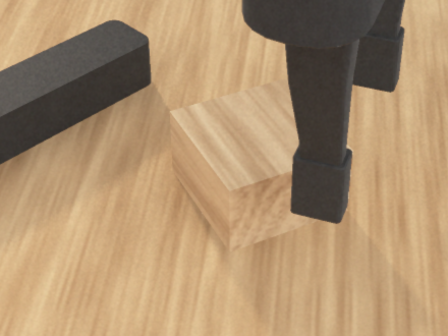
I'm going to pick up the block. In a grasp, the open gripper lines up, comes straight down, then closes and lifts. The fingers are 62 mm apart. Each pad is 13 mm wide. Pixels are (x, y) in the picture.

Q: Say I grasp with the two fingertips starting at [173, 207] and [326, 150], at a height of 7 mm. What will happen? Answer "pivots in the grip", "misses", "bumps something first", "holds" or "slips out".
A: holds
